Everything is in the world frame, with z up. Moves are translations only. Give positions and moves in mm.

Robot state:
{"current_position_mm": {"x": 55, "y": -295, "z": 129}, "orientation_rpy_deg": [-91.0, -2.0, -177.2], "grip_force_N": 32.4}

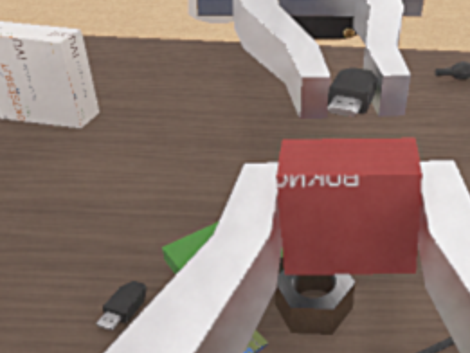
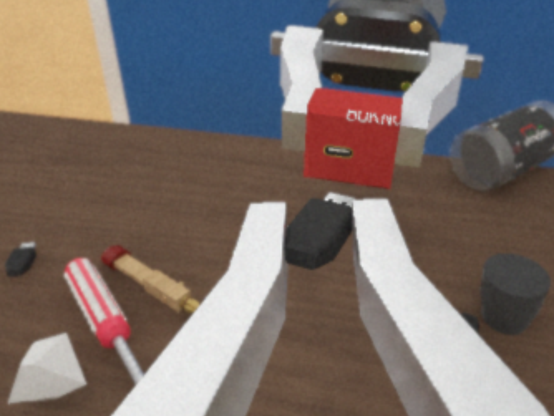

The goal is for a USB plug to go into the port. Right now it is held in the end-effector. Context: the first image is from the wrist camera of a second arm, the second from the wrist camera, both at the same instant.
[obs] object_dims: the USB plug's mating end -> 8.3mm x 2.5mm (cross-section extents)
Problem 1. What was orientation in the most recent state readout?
[-91.0, -2.0, -177.2]

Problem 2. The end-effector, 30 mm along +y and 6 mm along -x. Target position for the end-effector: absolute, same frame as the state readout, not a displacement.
{"x": 49, "y": -265, "z": 129}
